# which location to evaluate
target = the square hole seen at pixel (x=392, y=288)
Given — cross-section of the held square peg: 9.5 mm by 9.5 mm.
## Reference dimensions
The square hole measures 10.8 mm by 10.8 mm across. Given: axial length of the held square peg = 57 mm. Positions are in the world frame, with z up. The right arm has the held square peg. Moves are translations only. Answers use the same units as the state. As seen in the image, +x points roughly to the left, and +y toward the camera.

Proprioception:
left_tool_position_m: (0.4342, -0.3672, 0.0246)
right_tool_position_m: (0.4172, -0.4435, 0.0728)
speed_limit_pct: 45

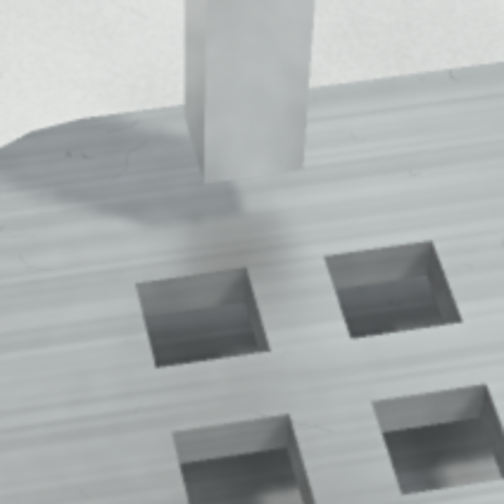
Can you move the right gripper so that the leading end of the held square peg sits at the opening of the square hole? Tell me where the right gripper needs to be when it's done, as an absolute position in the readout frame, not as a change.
(0.4037, -0.4310, 0.0653)
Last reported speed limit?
45%
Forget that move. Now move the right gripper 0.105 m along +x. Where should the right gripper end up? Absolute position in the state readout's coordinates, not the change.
(0.5222, -0.4435, 0.0728)
